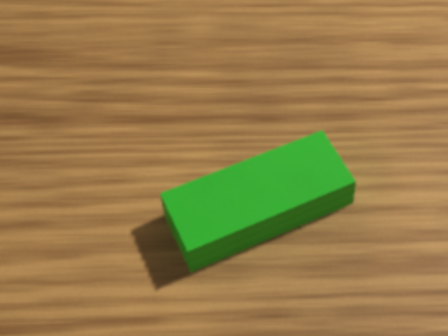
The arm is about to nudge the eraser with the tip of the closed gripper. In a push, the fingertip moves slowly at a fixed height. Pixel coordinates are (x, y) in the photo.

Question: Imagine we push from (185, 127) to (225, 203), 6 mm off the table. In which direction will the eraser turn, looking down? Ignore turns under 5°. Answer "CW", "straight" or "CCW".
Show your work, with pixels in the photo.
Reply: In the photo, it goes mostly down.
The center of mass is at (259, 198).
The push's line passes left of the center of mass.
Pushing down, left of the center of mass, turns it counterclockwise.
Answer: CCW
